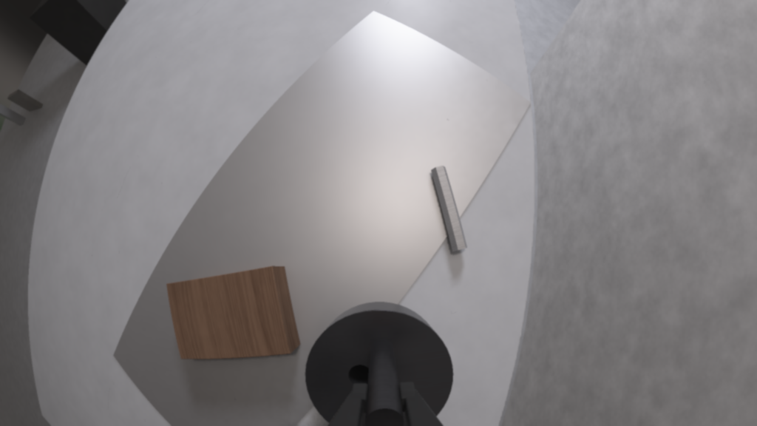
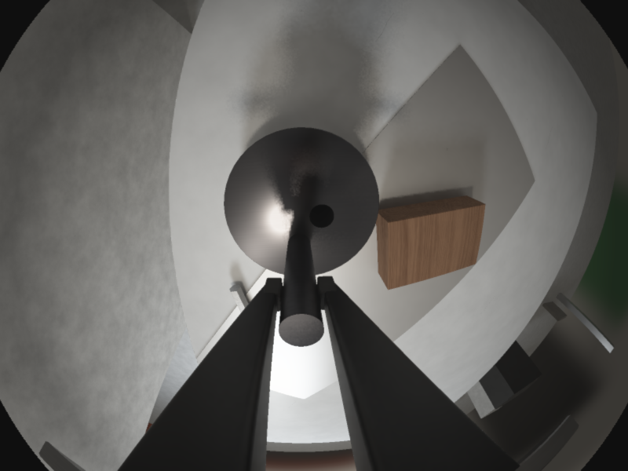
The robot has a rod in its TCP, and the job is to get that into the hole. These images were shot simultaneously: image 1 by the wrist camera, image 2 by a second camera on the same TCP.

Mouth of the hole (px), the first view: (360, 375)
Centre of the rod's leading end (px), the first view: (381, 349)
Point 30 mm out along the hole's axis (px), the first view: (357, 389)
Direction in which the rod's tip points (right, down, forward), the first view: [0.01, 0.07, 1.00]
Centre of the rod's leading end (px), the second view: (299, 244)
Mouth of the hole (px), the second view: (321, 216)
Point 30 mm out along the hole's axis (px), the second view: (326, 231)
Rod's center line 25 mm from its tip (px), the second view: (299, 256)
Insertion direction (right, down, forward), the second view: [-0.08, -0.41, 0.91]
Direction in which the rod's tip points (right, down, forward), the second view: [-0.07, -0.31, 0.95]
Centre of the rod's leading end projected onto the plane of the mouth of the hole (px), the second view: (299, 243)
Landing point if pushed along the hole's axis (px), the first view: (381, 348)

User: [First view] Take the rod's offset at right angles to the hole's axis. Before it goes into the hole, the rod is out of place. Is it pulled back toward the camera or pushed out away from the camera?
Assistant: Pulled back

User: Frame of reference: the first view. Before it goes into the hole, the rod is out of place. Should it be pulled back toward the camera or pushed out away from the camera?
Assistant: Pushed out

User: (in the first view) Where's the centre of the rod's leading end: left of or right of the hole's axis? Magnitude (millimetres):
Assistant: 15.2 mm right

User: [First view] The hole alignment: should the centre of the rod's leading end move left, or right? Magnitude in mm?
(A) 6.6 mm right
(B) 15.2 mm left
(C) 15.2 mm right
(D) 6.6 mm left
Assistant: B

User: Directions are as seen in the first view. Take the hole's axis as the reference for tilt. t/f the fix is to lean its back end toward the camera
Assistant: true

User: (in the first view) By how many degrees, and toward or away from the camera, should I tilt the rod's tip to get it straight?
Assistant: 6 degrees, away from the camera.
